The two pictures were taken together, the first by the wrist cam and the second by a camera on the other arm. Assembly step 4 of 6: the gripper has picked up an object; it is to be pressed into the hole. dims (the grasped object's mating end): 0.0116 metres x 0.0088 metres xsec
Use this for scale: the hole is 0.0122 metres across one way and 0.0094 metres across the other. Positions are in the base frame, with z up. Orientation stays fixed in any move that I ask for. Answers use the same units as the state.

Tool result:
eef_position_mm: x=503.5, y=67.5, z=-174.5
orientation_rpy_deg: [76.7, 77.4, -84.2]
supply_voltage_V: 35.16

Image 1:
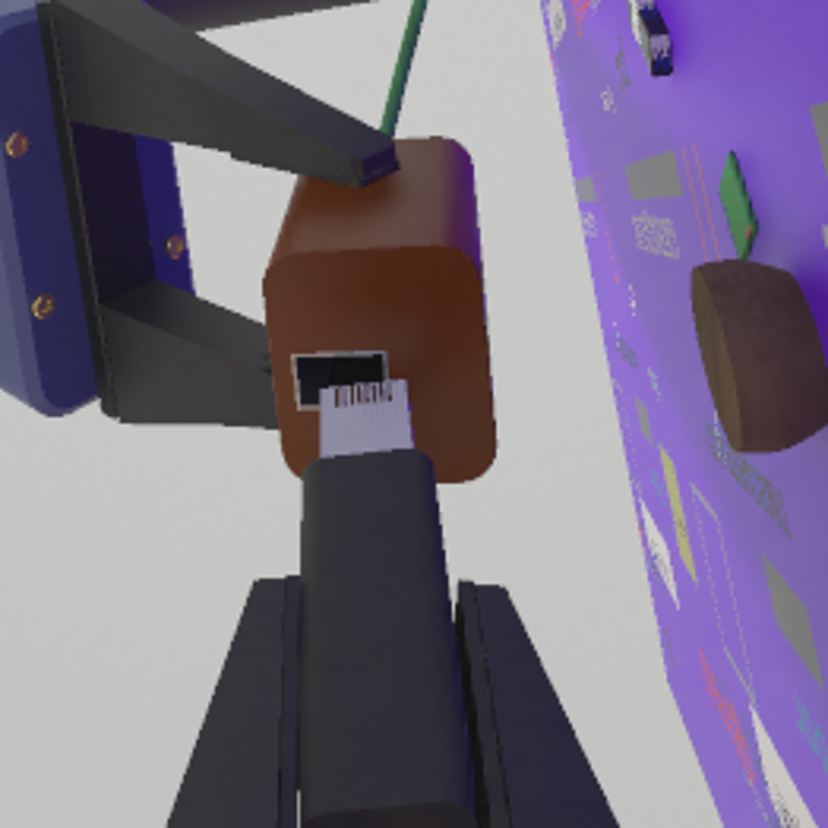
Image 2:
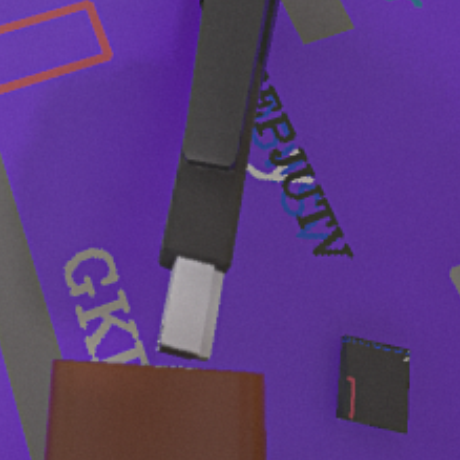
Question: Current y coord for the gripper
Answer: 67.5 mm
